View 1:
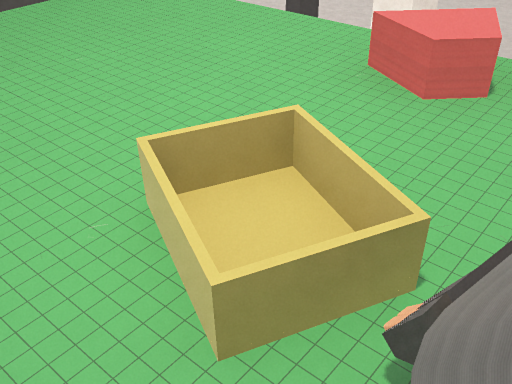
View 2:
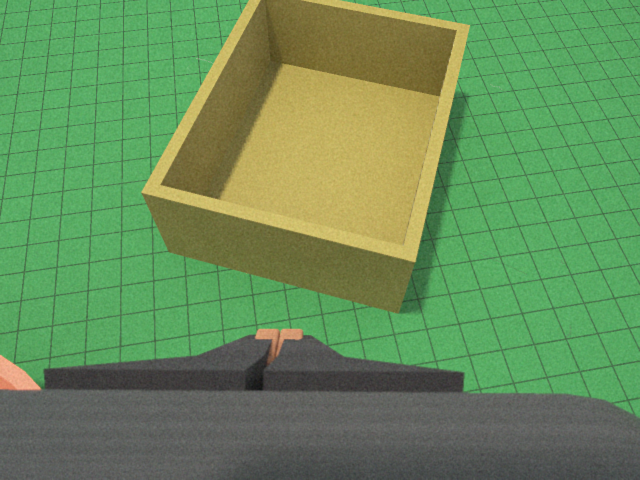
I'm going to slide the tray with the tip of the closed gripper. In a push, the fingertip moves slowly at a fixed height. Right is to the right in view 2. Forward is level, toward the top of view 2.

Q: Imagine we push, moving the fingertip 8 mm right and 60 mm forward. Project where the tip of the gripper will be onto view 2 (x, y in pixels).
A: [312, 169]

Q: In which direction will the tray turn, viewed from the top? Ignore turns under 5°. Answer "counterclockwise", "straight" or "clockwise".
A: straight

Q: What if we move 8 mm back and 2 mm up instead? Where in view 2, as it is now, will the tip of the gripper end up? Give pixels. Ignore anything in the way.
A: [278, 375]

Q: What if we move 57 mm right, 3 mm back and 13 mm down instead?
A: [481, 373]

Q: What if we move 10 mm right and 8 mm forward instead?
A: [318, 318]

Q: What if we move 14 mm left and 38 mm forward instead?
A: [239, 226]
